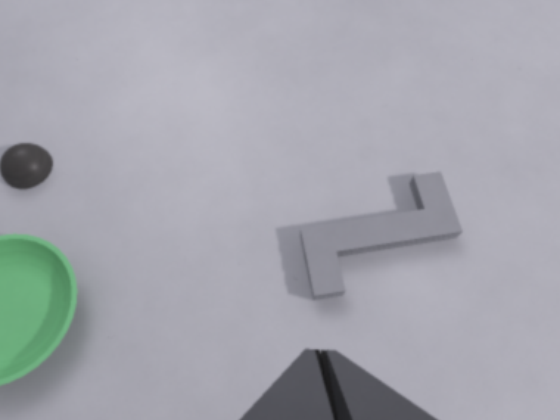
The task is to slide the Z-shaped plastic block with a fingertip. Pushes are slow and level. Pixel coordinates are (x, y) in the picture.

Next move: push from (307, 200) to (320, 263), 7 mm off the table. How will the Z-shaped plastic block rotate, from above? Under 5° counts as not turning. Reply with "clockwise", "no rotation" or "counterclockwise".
counterclockwise

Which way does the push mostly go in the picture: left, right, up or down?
down
